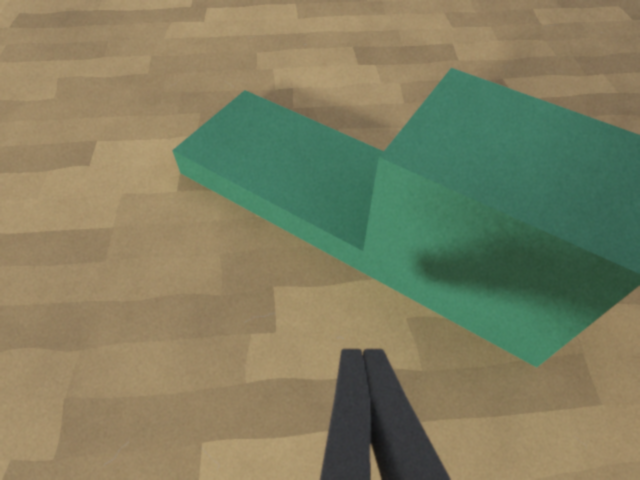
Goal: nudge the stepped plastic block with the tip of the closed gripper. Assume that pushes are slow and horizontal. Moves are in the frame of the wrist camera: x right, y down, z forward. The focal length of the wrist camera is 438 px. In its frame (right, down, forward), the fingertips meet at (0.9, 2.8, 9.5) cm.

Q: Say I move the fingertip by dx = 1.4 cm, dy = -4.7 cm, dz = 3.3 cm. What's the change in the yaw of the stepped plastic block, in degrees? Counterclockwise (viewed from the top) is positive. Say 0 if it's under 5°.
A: -15
